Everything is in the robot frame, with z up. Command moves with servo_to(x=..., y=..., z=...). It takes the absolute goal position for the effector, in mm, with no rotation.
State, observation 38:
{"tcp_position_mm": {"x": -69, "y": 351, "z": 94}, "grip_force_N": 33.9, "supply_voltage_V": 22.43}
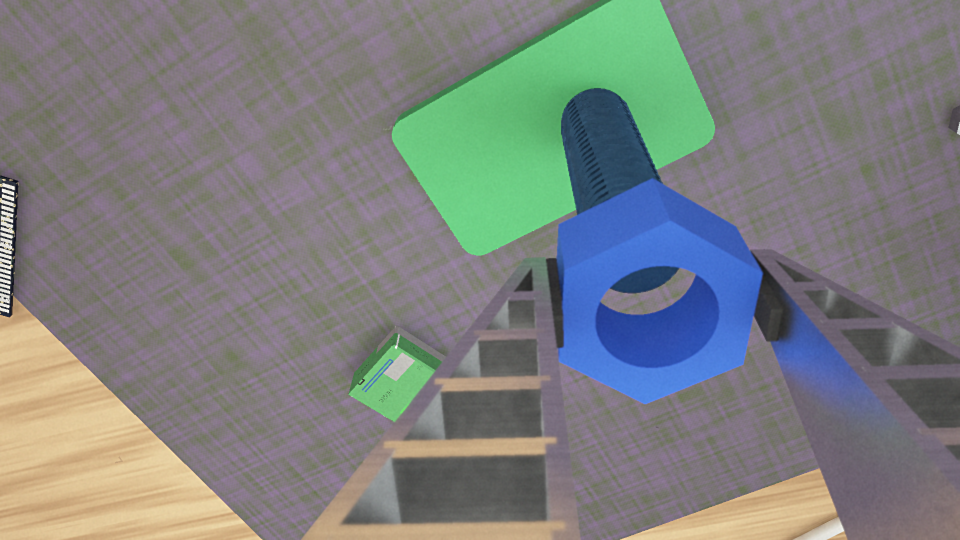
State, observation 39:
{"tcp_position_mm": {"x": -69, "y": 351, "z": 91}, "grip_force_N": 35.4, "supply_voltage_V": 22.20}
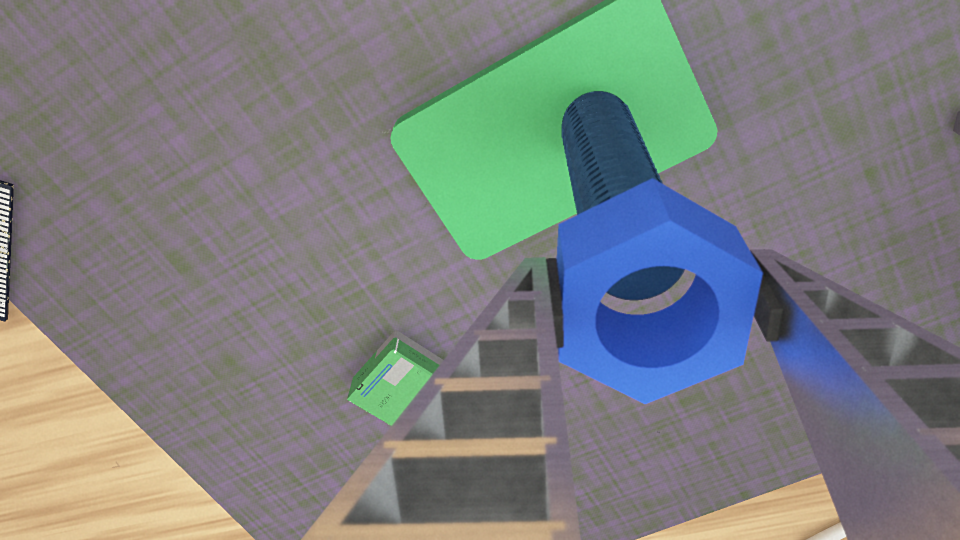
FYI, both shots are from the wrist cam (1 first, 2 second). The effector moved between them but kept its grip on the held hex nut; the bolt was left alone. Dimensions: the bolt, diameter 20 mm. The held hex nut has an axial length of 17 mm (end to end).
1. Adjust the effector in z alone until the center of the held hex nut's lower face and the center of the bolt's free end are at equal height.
servo_to(x=-69, y=351, z=88)
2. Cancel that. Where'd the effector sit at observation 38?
{"x": -69, "y": 351, "z": 94}
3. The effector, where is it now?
{"x": -69, "y": 351, "z": 91}
